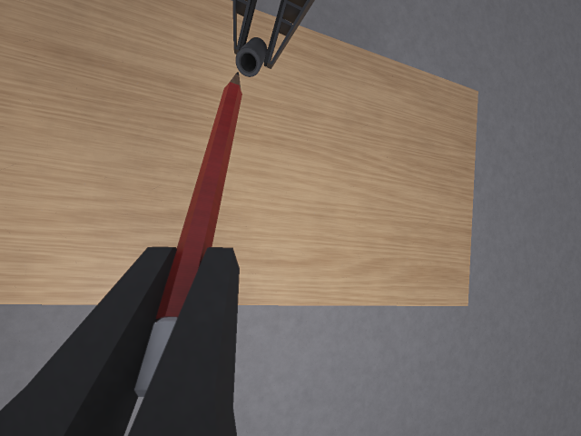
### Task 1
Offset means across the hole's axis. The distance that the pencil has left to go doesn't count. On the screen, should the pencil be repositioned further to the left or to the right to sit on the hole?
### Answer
It should be repositioned further to the right.
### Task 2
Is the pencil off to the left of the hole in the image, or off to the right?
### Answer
It's off to the left.
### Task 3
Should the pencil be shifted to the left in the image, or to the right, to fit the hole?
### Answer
It should be shifted to the right.
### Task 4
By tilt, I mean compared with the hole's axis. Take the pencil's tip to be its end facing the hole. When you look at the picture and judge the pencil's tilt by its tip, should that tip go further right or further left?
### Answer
The tip should go further right.
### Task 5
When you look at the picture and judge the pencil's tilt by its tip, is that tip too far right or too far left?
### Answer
The tip is too far left.
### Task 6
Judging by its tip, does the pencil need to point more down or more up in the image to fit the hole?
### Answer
down
